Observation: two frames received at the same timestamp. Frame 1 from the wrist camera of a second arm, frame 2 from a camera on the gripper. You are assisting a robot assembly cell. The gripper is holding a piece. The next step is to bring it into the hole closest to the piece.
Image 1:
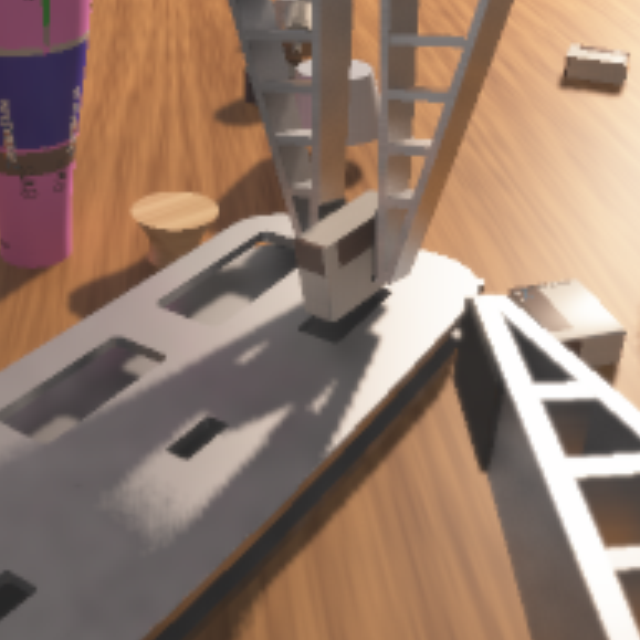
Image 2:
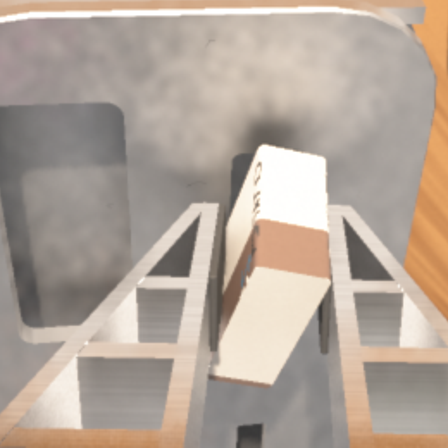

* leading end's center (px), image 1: (356,289)
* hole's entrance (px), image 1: (346,309)
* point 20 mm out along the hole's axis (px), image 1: (351,243)
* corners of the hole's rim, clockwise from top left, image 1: (295,329), (355,279), (394,291), (336,344)
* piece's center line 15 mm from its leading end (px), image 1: (350,241)
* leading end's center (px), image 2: (266,212)
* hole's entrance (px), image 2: (264,223)
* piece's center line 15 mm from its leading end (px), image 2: (264,291)
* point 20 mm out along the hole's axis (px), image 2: (280,318)
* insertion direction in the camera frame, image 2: [-0.13, -0.54, 0.83]
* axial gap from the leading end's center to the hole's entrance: 3 mm
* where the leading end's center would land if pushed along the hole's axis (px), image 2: (264,198)
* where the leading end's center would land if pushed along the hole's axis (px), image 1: (356,300)
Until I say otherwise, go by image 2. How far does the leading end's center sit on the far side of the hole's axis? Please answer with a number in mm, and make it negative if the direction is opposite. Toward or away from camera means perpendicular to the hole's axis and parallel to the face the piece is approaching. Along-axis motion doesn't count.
-6
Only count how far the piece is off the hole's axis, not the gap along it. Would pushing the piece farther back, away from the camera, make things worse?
No
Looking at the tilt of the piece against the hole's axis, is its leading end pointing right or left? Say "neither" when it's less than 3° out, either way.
right
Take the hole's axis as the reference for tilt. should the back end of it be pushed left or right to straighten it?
right
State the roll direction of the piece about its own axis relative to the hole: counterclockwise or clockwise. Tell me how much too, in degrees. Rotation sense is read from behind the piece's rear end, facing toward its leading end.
13° clockwise
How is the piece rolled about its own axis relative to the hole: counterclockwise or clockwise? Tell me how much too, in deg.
13° clockwise
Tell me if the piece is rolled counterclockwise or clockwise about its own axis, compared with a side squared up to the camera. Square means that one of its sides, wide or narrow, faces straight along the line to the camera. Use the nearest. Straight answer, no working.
clockwise
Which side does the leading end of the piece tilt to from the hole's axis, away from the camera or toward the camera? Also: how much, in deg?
6° toward
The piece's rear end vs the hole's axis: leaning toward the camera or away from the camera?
away
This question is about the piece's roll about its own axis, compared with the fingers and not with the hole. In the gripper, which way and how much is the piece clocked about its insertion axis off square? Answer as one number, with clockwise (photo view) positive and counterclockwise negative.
15°
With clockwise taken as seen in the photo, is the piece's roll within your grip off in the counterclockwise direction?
No
